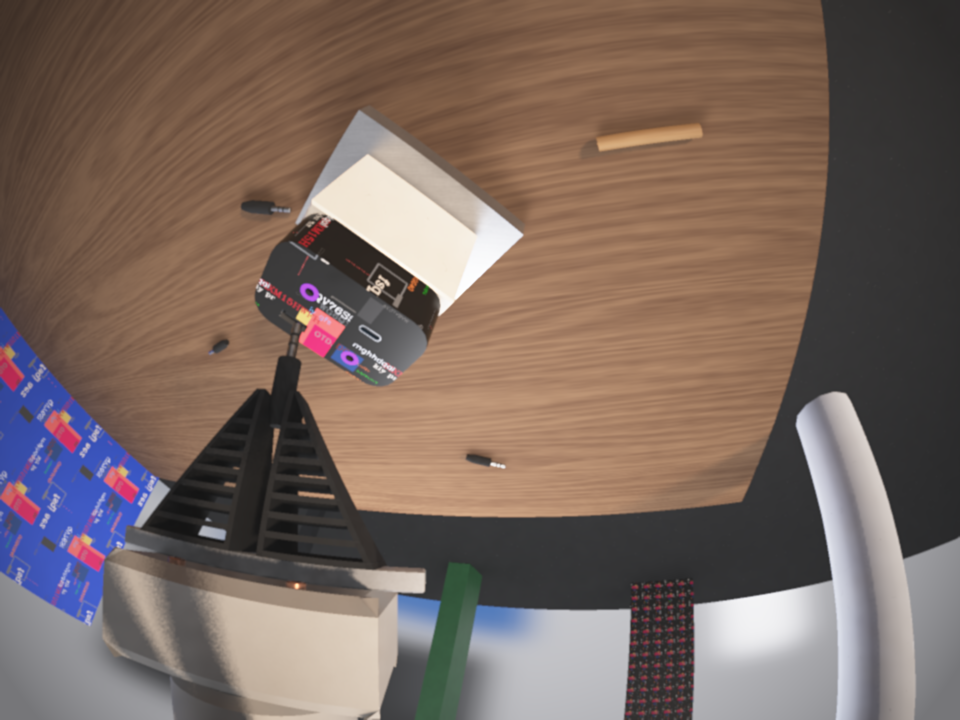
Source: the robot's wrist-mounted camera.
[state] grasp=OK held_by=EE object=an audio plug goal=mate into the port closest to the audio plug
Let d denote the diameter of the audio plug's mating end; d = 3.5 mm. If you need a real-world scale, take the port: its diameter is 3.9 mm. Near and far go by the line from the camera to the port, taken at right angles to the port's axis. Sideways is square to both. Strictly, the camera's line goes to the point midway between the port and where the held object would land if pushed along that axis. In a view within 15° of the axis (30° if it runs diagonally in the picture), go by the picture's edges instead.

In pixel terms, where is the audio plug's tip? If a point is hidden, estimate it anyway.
(297, 324)

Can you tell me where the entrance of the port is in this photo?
(309, 292)

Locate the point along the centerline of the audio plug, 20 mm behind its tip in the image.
(286, 377)

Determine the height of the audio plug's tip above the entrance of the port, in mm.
15

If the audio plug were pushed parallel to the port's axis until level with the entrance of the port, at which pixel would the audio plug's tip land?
(316, 298)

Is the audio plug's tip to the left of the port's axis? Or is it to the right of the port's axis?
Right

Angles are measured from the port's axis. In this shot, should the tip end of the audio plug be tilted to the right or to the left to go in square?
It should be tilted to the right.

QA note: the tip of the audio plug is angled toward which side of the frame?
Left

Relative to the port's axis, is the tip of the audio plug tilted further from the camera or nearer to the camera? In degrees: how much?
8° nearer

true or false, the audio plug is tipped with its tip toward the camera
true

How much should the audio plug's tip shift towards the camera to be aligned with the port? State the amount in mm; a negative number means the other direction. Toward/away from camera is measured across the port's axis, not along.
1
